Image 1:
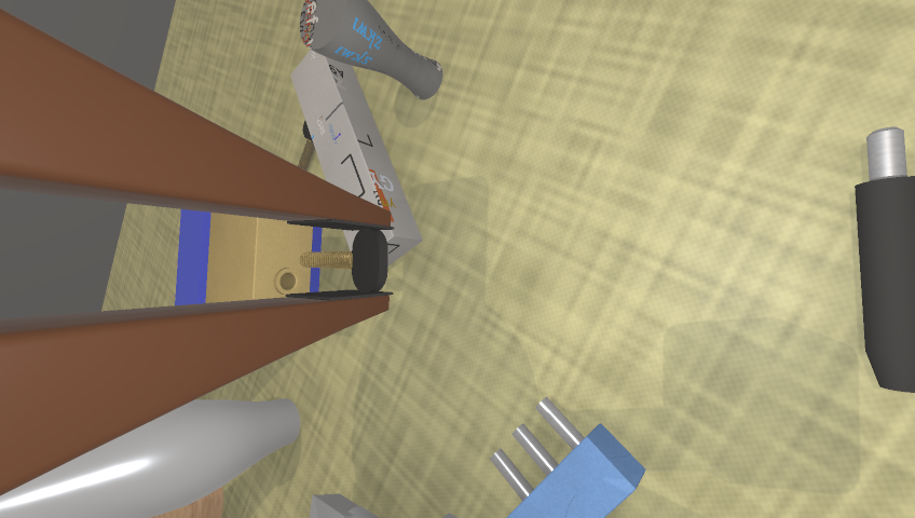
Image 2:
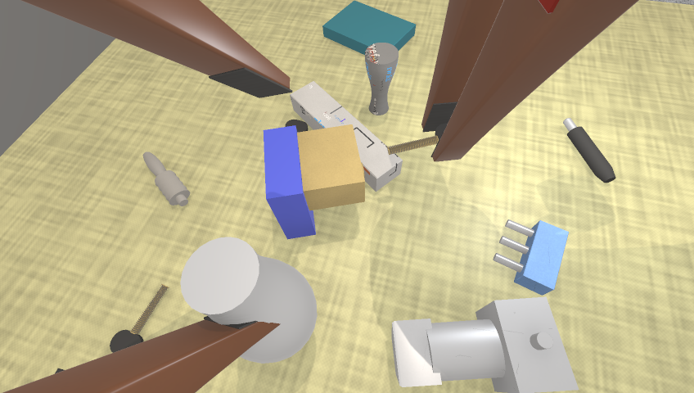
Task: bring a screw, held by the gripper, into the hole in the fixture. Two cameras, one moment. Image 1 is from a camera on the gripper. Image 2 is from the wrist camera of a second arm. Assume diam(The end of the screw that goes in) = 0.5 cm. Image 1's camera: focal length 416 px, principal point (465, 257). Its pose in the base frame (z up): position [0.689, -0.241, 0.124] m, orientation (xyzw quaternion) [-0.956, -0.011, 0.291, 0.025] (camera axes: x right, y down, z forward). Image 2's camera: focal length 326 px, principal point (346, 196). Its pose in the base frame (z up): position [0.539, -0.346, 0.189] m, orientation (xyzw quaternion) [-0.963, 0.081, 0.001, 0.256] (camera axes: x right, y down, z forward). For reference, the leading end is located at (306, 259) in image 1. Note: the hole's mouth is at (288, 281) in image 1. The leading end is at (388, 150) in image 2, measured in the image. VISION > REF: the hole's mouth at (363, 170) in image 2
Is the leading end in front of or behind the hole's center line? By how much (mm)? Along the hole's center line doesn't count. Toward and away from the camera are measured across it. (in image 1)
In front, 4.6 mm
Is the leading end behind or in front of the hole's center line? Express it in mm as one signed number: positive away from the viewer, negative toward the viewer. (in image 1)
-4.6
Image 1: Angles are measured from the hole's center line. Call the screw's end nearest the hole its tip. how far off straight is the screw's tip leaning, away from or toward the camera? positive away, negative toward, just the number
+7°
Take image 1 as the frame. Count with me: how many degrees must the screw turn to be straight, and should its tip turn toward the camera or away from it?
7 degrees, toward the camera.
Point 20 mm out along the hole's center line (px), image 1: (325, 283)
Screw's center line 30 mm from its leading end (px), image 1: (361, 260)
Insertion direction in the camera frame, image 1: [-0.83, -0.01, 0.56]
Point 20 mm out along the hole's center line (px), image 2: (398, 165)
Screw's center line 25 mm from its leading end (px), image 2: (432, 140)
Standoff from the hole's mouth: 15.6 mm
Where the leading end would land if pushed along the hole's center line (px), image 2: (360, 155)
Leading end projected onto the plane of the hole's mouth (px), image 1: (277, 259)
